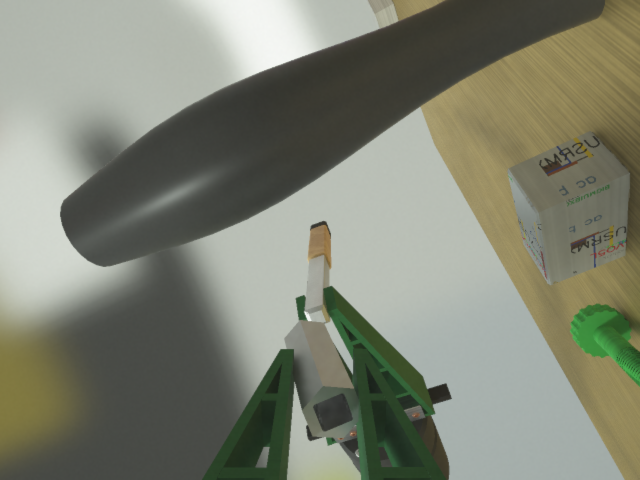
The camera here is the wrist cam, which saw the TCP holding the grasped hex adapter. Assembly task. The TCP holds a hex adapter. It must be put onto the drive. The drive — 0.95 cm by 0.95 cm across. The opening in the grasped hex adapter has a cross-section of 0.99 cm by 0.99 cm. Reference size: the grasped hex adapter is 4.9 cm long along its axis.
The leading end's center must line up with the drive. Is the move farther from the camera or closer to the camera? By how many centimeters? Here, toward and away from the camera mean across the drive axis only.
0.5 cm farther
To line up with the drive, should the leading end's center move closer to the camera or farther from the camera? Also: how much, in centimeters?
0.5 cm farther
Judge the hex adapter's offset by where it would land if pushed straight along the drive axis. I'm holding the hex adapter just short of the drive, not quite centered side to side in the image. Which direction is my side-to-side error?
Leftward.
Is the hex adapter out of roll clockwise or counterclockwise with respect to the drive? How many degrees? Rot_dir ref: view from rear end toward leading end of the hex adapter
1 degree clockwise
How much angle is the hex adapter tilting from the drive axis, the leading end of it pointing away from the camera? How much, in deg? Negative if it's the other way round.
4
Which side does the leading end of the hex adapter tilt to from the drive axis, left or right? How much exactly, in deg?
11 degrees left
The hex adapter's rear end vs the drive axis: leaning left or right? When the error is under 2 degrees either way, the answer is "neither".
Right
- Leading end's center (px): [307, 340]
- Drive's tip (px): [317, 317]
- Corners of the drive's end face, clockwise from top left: [306, 313], [322, 307], [328, 322], [312, 327]
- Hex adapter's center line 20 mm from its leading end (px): [316, 365]
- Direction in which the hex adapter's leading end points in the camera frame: [-0.18, -0.24, 0.96]
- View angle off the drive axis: 27 degrees
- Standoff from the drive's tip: 3.0 cm
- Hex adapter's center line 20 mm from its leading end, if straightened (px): [305, 368]
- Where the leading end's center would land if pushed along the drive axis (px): [310, 307]
